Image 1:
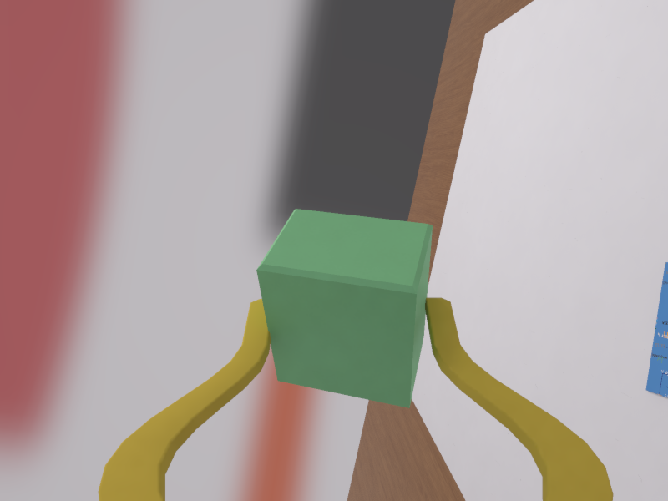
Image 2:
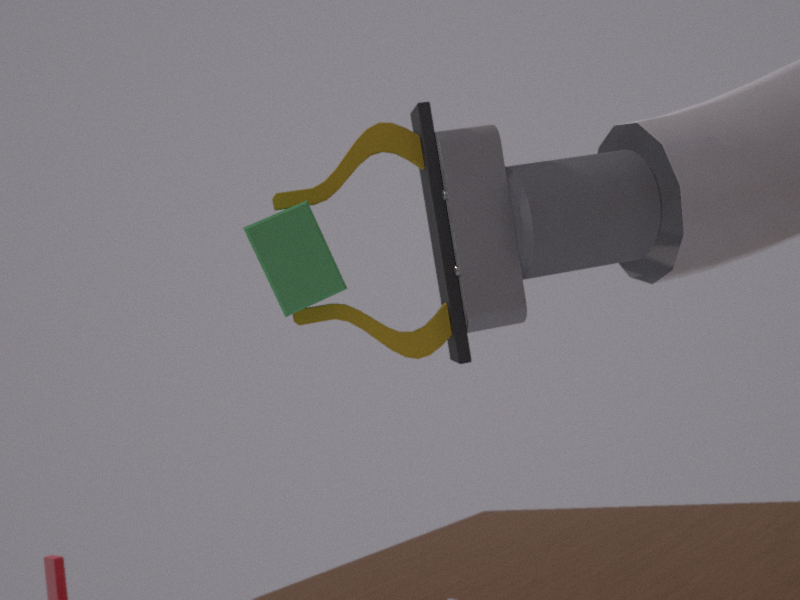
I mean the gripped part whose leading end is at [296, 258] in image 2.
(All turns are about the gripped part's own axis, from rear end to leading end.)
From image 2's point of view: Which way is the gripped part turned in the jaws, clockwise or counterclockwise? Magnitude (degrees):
15° counterclockwise
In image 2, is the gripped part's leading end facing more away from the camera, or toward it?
Toward
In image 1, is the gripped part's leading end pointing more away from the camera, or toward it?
Away
